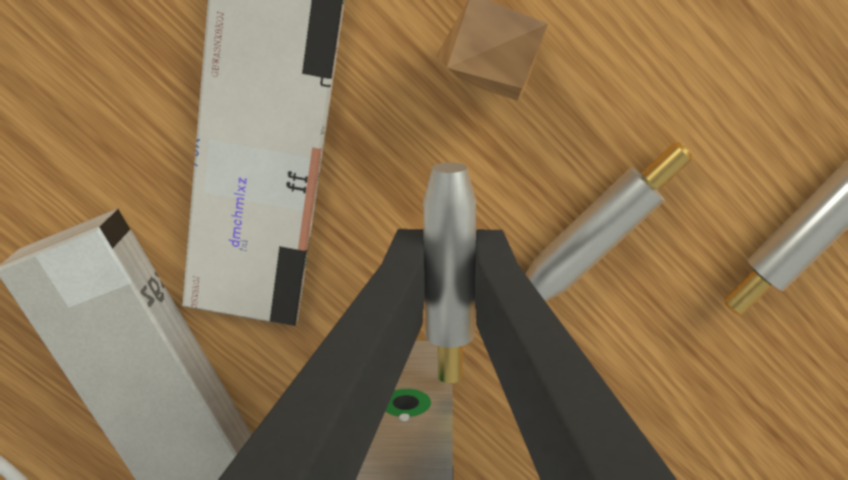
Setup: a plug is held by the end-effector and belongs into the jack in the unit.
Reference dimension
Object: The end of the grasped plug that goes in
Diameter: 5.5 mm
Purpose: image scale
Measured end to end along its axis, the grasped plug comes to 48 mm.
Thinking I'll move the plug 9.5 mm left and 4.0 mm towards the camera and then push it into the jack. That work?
Yes. It's already straight, so go ahead.
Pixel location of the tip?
x=449, y=379
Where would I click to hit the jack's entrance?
x=405, y=402
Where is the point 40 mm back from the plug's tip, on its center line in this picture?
x=449, y=206
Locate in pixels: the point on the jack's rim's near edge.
x=405, y=410
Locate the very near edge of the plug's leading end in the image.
x=450, y=384
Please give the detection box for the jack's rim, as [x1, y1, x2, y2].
[392, 395, 419, 410]
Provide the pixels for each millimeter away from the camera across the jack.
2.7
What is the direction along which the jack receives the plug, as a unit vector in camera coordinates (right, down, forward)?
[0.01, 0.92, 0.39]
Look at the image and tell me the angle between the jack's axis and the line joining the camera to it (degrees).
56 deg
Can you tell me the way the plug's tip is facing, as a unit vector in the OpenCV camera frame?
[0.01, 0.92, 0.38]
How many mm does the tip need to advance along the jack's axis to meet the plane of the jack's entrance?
3.1 mm
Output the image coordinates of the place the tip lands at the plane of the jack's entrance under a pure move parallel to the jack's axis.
x=449, y=391
